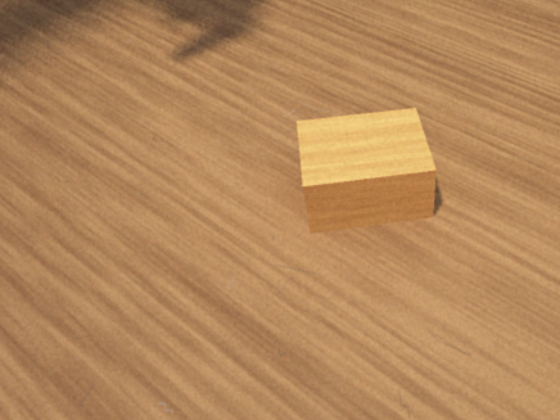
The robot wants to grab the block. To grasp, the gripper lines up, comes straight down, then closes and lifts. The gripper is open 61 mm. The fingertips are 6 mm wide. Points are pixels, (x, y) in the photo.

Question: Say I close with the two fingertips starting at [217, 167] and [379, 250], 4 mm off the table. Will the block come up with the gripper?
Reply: No.
